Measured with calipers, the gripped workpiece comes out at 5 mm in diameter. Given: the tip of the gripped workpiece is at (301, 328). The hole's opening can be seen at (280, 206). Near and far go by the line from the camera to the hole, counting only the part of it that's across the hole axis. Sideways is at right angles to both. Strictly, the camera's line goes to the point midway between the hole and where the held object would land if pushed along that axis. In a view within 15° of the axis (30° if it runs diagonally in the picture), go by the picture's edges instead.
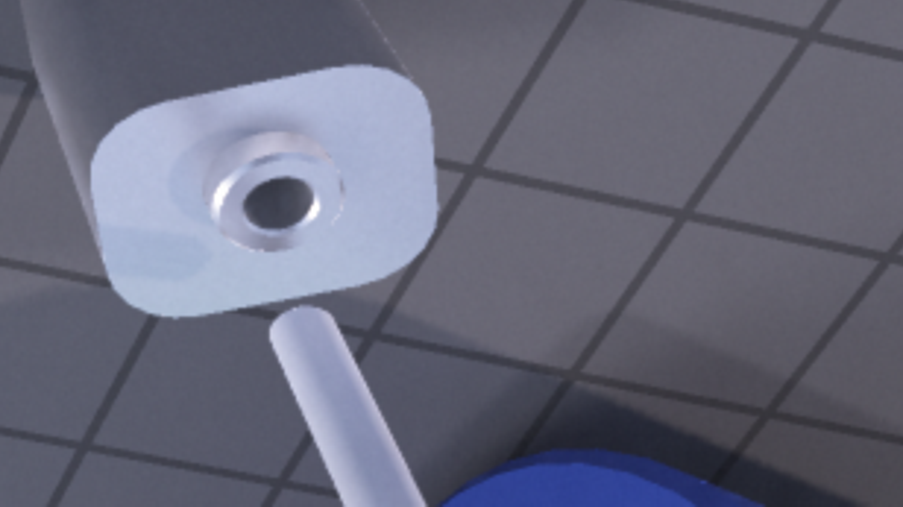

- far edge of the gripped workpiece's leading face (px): (311, 349)
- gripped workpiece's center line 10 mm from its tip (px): (350, 432)
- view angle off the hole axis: 47.1°
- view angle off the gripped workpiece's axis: 48.4°
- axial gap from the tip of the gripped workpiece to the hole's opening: 3.5 mm
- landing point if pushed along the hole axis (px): (285, 294)
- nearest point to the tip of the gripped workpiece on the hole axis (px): (296, 239)

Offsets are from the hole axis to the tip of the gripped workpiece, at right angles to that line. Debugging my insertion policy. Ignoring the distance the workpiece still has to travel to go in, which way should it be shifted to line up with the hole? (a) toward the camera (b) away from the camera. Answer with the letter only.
a

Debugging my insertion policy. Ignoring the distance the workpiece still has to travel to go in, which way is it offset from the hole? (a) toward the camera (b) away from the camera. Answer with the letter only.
b

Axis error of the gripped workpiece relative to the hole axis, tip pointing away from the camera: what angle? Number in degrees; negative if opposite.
1.9

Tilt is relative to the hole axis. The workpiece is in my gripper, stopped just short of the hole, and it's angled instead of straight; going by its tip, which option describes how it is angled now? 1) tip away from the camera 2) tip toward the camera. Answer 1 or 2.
1
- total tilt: 1.9°
